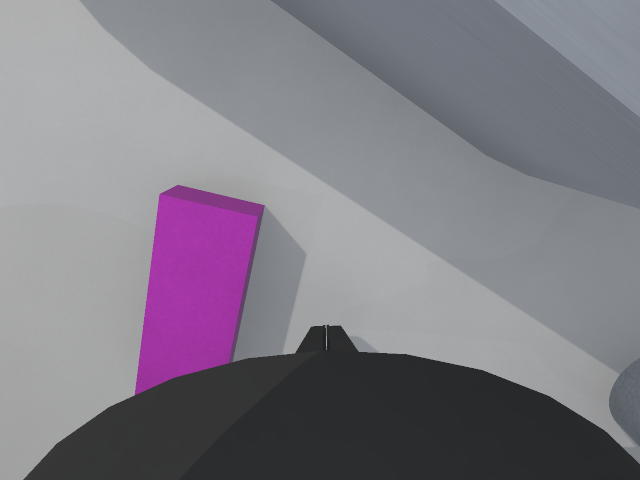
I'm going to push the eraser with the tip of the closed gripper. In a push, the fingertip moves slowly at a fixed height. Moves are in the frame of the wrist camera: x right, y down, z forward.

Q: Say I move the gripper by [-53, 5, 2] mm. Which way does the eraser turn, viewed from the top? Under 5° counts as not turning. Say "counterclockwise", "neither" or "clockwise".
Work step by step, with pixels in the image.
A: The push goes from [326, 333] to [128, 349].
In the image, it goes mostly left.
The center of mass is at [198, 302].
The push's line passes below the center of mass.
Pushing left, below the center of mass, turns it clockwise.
Answer: clockwise
